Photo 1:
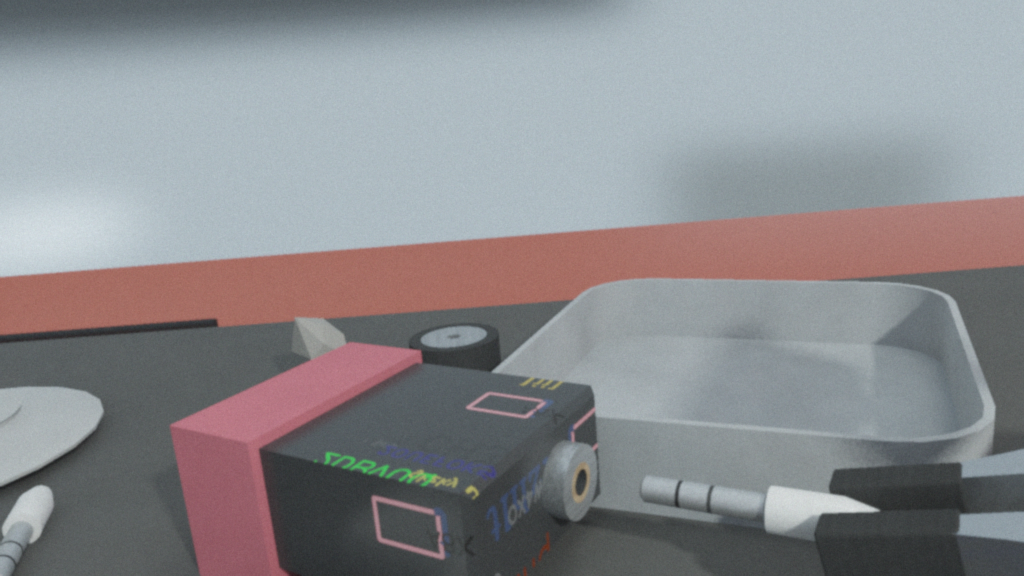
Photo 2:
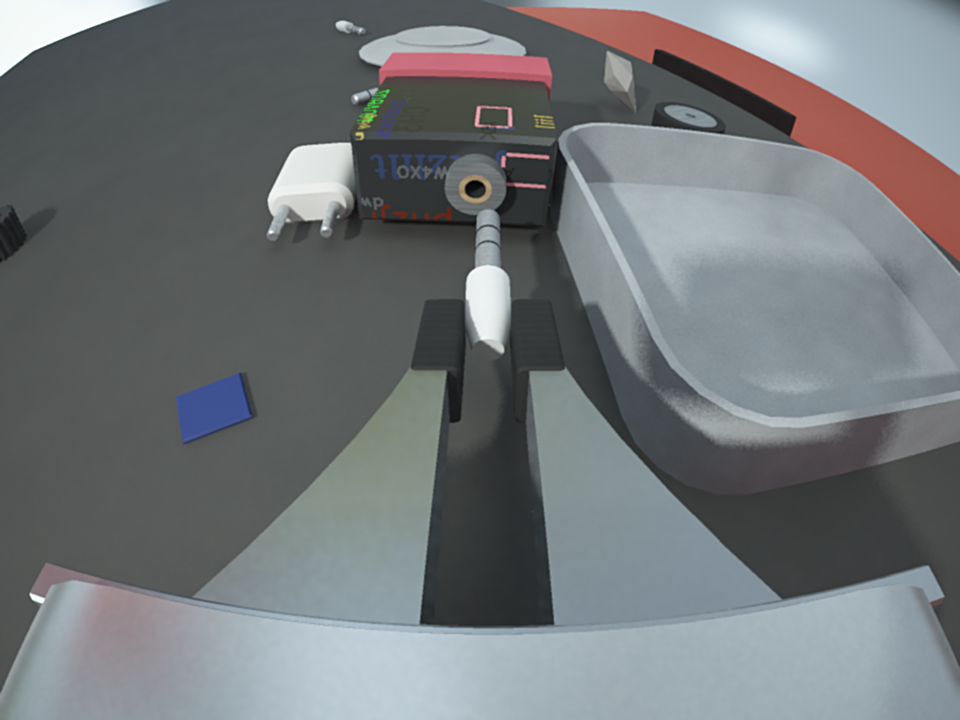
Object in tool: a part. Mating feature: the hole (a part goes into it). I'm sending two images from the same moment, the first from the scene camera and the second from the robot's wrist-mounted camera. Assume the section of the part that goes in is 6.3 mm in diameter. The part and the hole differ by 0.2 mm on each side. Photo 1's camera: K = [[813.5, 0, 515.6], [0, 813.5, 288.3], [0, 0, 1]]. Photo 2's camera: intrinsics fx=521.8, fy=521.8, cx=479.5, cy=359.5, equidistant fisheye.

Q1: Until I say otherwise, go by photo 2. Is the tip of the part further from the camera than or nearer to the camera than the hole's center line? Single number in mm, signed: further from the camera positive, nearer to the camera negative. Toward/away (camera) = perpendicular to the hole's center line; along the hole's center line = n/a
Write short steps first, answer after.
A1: Photo 2: tip at (488, 217), hole at (475, 189)
Photo 1: tip at (642, 488), hole at (581, 482)
Let g be the gap along the axis, d the offset away from photo 2's camera, and s the offset to the right in photo 2
s ≈ 4.4 mm
In photo 2 it looks 7.6 mm out along the axis: 0.49 g + 0.87 d - 0.02 s = 7.6
In photo 1 it looks 14.7 mm out along the axis: 0.91 g + 0.2 d + 0.36 s = 14.7
Solving: g = 14.2 mm, d = 0.8 mm
Final answer: 0.8
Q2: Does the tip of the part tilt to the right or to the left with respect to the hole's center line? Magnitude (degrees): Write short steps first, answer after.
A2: Tip at (488, 217)
50 mm back along its center line: (487, 342)
If it were straight, that would be at (481, 344)
The difference has a component of 6.5 px to the right
At about 4.73 px/mm, that's 6.5 / 4.73 = 1.4 mm
Its back end leans asin(1.4 / 50) = 2° that way, so its tip points to the left
Final answer: left, 2°
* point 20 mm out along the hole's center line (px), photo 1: (658, 497)
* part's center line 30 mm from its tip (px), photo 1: (769, 509)
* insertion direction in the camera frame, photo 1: [-0.86, -0.06, 0.51]
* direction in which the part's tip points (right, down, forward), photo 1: [-0.87, -0.04, 0.49]
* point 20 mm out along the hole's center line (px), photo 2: (471, 224)
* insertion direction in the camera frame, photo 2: [0.04, -0.74, 0.67]
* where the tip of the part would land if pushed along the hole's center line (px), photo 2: (489, 192)
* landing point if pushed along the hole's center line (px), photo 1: (588, 477)
